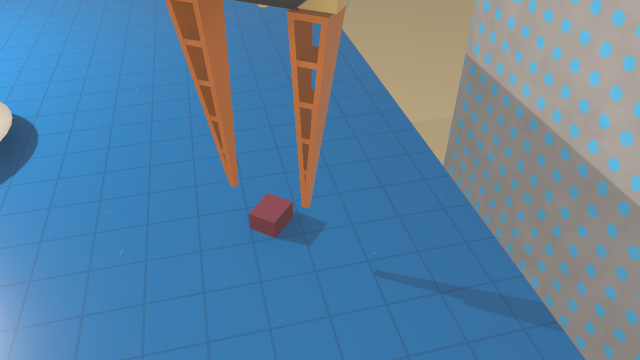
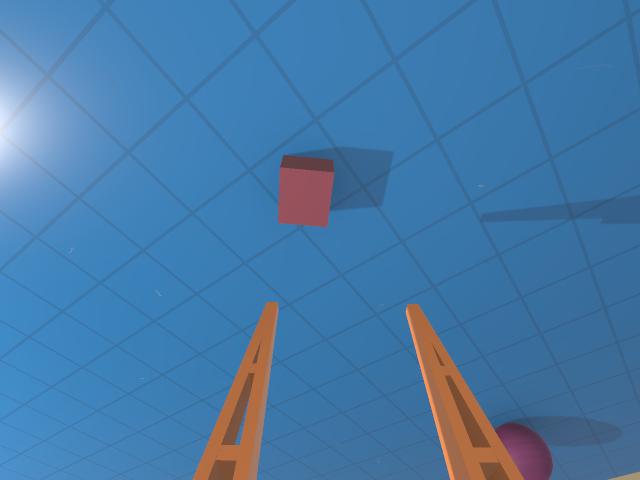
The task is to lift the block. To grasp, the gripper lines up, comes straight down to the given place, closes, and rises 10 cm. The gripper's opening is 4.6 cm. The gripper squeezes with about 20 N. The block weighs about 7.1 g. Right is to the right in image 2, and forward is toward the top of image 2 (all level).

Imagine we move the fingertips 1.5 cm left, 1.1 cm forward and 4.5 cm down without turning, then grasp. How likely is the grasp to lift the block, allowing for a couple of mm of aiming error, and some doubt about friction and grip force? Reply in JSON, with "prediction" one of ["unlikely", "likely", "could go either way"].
{"prediction": "could go either way"}

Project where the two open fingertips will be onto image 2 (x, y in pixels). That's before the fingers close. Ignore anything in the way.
(254, 218) and (355, 220)

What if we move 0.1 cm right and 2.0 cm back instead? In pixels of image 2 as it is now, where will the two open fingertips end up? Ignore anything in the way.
(282, 343) and (400, 345)

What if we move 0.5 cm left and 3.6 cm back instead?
(271, 370) and (381, 371)

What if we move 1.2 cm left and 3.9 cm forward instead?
(229, 208) and (385, 210)

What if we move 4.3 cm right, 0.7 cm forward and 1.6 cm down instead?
(392, 264) and (511, 266)

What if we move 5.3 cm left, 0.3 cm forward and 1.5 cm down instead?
(144, 273) and (262, 275)

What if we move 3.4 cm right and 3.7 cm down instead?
(362, 248) and (463, 249)
